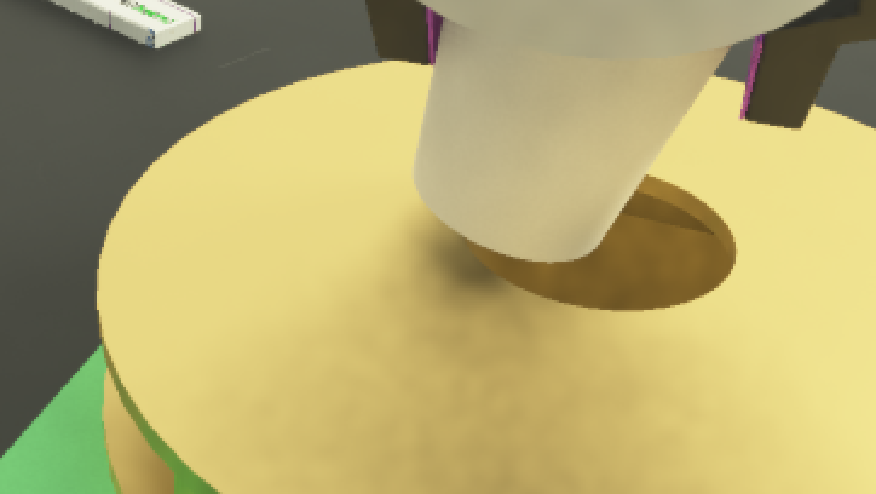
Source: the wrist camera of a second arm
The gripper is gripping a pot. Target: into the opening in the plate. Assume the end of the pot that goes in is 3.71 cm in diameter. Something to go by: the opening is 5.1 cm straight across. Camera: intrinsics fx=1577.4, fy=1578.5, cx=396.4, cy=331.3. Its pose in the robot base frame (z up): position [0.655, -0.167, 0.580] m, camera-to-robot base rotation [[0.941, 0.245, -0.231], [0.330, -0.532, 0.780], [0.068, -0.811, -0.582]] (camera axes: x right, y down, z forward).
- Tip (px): (508, 197)
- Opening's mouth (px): (597, 231)
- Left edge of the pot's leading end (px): (413, 164)
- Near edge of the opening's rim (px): (590, 308)
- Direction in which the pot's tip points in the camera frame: [-0.29, 0.75, 0.60]
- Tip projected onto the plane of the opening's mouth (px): (506, 218)
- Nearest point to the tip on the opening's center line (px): (601, 210)
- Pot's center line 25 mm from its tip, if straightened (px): (524, 74)

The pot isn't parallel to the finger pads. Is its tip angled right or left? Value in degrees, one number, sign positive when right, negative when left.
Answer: -13

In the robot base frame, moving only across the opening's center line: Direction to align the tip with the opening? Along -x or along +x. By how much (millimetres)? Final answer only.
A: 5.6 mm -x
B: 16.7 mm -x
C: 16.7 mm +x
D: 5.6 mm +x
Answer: C

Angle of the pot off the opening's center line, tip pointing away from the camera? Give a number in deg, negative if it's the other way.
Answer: +1

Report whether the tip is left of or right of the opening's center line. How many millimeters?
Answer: Left, 17.0 mm

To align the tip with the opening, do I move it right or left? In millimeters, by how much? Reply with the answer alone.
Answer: Right, 17.0 mm

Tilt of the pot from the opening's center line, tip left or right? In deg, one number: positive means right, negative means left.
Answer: -13

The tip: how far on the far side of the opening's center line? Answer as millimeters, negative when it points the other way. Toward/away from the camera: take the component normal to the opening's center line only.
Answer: 0.0

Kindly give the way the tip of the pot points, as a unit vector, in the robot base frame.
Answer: [-0.23, -0.03, -0.97]

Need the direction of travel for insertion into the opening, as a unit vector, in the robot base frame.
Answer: [0.00, 0.00, -1.00]

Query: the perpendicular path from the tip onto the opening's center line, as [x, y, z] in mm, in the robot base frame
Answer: [16.7, 3.0, 0.0]
